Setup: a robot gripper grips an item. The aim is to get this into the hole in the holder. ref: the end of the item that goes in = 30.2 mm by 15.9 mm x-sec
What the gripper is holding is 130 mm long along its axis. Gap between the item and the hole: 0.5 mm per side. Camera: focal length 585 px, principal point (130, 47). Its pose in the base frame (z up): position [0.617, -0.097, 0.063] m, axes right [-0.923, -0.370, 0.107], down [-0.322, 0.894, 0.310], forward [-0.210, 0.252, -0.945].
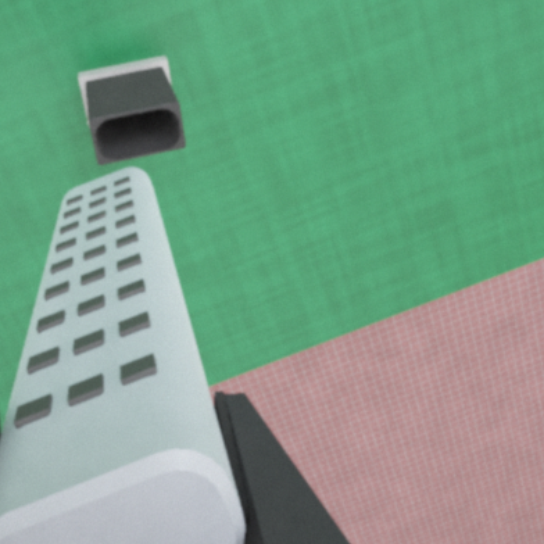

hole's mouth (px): (138, 134)
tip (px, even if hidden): (108, 199)
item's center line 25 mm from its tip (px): (108, 225)
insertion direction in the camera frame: [-0.11, -0.31, 0.94]
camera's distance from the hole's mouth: 21.6 cm
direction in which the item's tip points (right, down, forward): [-0.04, -0.04, 1.00]
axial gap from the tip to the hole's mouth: 24.3 mm
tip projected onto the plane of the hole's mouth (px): (103, 162)
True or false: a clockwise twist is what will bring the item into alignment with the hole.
True
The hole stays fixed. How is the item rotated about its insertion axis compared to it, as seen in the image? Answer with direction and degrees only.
counterclockwise 10 degrees
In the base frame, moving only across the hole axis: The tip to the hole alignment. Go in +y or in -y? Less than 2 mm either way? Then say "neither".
-y
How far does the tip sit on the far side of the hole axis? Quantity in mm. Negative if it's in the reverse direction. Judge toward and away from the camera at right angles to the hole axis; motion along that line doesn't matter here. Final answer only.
+8.6
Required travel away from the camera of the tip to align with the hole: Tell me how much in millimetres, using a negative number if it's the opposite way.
-8.6
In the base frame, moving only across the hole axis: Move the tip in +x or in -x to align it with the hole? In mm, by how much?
7.9 mm -x
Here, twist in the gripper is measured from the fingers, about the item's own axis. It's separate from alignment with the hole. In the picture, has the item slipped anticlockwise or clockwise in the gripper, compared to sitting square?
anticlockwise
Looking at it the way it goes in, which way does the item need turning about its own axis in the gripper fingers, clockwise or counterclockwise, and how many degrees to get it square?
20° clockwise
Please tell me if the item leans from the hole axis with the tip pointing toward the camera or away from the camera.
away
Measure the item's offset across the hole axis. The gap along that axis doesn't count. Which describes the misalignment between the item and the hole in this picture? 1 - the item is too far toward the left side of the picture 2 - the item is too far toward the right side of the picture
1
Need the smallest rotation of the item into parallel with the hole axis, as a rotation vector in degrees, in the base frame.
[-14, -10, 0]
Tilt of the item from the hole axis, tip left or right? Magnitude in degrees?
1 degree right
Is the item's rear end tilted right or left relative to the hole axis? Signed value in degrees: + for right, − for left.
-1
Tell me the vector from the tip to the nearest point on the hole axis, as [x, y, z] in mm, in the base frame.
[-7.9, -14.8, 0.0]
